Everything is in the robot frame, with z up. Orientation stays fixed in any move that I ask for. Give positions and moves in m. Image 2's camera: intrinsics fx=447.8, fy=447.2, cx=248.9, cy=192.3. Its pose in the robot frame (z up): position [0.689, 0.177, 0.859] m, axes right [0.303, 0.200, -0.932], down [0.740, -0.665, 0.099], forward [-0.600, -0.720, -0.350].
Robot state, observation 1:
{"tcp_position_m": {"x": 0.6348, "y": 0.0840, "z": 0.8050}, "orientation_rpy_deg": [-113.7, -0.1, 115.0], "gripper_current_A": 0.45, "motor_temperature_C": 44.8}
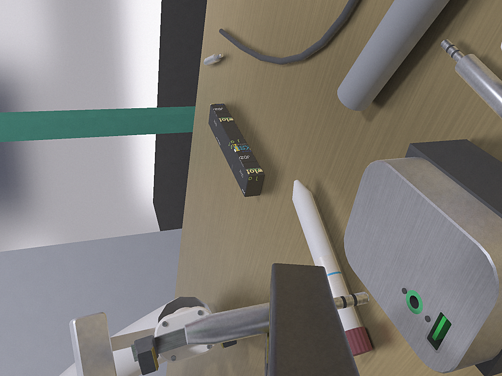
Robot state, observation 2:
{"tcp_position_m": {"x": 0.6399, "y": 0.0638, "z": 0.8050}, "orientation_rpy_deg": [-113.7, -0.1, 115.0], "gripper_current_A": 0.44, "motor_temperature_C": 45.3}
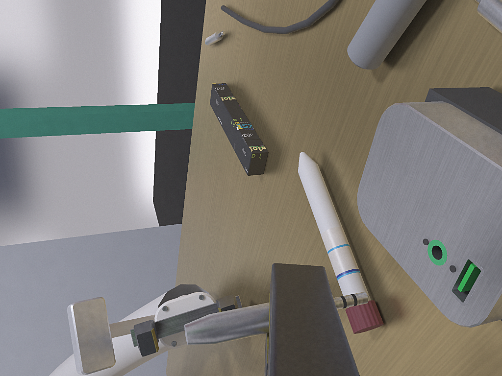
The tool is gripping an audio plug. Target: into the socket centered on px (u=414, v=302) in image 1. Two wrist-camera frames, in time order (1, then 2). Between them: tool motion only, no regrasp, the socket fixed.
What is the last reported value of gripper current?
0.44 A
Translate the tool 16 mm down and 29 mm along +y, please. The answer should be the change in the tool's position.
{"x": 0.0000, "y": 0.0290, "z": -0.0160}
